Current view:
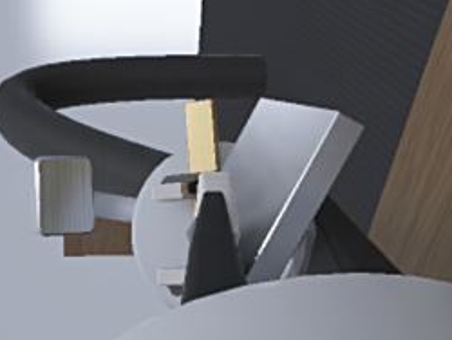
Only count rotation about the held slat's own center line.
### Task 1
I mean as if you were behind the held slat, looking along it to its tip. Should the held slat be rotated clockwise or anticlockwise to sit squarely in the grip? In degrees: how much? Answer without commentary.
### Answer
anticlockwise, 28°
